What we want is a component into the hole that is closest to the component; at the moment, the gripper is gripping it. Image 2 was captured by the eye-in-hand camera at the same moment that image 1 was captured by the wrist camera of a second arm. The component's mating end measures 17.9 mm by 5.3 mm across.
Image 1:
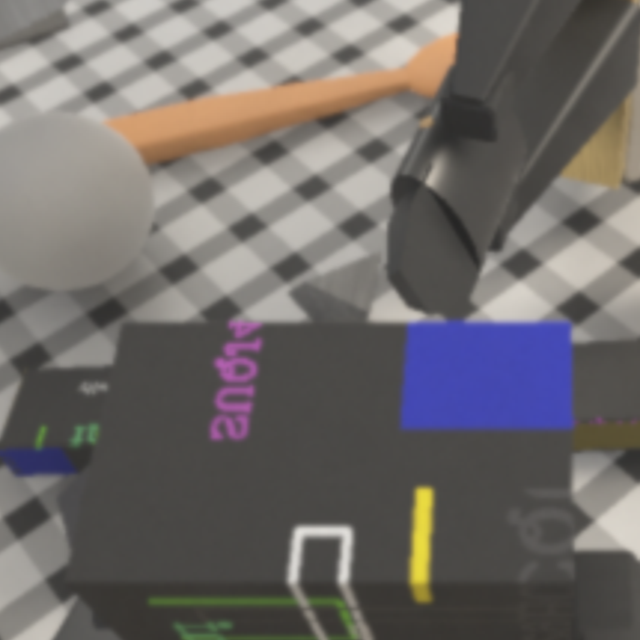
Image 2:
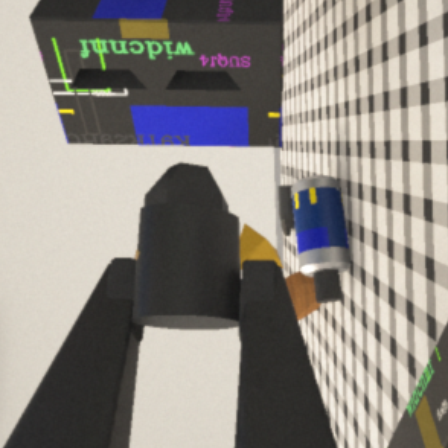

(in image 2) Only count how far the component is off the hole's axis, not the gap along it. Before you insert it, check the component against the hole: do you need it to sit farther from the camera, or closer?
Closer
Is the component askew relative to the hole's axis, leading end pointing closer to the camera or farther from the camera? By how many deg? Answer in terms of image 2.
closer, 15 degrees
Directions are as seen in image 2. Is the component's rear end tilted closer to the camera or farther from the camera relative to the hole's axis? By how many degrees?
farther, 15 degrees
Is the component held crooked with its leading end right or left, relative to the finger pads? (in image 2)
left
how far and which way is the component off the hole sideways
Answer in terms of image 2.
1 mm right
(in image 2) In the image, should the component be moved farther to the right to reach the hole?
No
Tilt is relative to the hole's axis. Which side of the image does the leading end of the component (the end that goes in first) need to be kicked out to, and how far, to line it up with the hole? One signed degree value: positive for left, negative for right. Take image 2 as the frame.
-8°
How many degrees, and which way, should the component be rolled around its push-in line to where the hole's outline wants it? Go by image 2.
23° counterclockwise.
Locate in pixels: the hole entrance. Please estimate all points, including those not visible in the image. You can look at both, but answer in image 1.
(368, 491)
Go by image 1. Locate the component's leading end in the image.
(406, 293)
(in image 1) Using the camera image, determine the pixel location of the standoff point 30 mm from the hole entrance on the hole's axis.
(387, 270)
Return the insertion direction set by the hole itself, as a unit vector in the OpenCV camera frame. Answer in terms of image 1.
[0.00, 0.85, -0.53]
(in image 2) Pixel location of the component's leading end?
(192, 167)
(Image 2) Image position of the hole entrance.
(202, 80)
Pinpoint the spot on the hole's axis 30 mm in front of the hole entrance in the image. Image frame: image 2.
(185, 168)
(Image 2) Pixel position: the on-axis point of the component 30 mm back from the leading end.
(188, 310)
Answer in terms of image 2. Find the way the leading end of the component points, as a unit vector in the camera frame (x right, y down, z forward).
[-0.06, -0.85, 0.53]
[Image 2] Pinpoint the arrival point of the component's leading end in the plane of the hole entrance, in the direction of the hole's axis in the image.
(206, 88)
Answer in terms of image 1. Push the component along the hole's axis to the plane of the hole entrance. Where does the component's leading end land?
(391, 494)
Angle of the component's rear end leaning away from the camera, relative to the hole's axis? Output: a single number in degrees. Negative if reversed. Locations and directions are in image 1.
+2
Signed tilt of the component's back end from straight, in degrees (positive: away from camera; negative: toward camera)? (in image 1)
+2°
